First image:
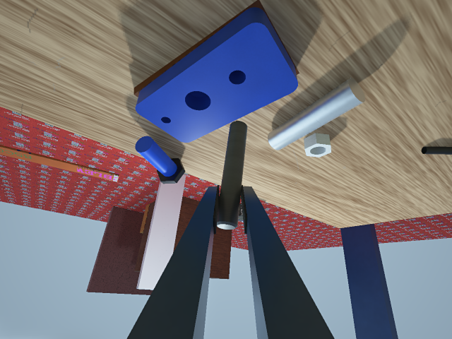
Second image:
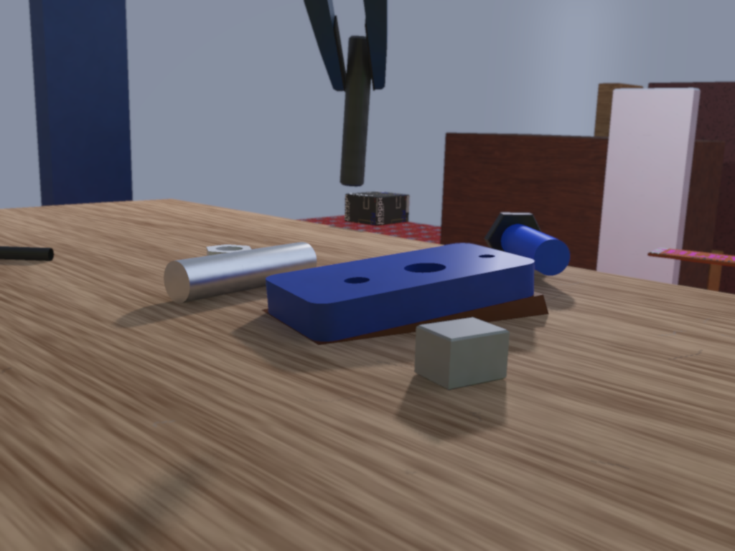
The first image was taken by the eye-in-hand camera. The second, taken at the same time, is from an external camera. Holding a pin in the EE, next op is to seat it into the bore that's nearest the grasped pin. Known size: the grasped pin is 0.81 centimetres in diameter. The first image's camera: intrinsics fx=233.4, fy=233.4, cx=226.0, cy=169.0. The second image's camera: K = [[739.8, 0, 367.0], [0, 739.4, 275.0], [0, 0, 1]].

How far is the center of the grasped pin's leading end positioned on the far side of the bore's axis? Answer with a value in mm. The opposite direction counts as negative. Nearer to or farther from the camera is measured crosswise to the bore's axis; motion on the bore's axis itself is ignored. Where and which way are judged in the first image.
-0.2
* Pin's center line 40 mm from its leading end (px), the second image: x=359, y=60
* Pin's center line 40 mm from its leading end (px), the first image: x=228, y=207
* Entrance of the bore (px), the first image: x=237, y=77
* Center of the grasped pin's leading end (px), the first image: x=238, y=125
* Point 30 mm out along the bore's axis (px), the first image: x=238, y=121
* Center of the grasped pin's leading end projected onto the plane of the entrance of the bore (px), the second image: x=356, y=280
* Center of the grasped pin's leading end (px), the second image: x=351, y=185
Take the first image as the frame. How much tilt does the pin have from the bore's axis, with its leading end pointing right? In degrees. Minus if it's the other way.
6.7
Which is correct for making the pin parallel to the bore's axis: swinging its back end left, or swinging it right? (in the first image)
Right
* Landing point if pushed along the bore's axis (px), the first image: x=237, y=77
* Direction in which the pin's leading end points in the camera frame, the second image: [-0.07, 0.96, 0.25]
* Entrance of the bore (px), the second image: x=356, y=280
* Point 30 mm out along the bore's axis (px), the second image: x=352, y=193
